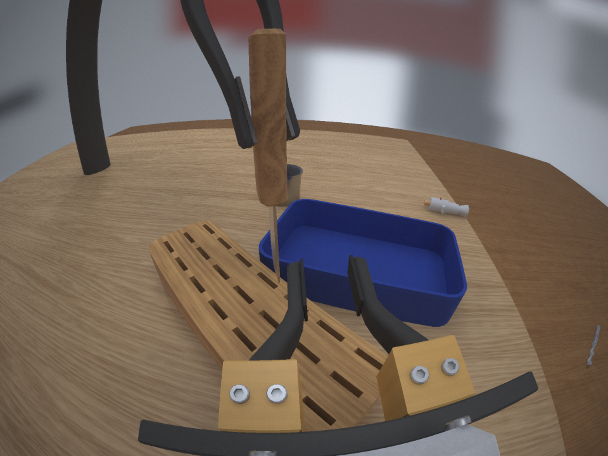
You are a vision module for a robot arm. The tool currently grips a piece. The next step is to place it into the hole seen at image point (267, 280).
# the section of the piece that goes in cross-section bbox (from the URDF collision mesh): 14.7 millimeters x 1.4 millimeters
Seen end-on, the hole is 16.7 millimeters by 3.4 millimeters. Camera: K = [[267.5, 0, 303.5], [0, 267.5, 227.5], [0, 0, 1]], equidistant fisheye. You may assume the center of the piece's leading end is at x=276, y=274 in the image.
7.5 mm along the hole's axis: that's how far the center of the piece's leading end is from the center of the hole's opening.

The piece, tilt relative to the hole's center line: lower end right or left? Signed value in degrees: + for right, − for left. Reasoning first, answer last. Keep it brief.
Lower end at x=276, y=274
50 mm back along its center line: x=271, y=196
If it were straight, that would be at x=272, y=193
The difference has a component of 1.6 px left
At about 2.21 px/mm, that's 1.6 / 2.21 = 0.7 mm
Its top leans asin(0.7 / 50) = 1° that way, so its lower end points right
Final answer: 1
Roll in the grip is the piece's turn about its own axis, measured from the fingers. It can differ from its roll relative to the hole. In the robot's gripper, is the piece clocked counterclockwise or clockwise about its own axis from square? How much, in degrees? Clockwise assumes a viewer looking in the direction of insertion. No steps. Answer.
clockwise, 21°
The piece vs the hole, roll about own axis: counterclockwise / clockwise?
clockwise
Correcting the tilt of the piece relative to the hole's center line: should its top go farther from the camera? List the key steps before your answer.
If it were straight, the piece would be seen about 47° from end-on
It's seen about 43° from end-on
Its top leans 47 - 43 = 4° closer to the camera, so its lower end points farther from the camera
Final answer: yes
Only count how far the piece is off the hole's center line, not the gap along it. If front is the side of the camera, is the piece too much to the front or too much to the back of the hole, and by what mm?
Too much to the front, 3.2 mm.
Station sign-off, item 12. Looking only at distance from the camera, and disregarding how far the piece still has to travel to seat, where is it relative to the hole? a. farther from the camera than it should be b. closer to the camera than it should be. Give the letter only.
b
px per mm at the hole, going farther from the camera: 1.2
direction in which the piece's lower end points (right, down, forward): [-0.02, 0.80, 0.60]
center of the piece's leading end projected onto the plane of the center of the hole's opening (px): x=277, y=283
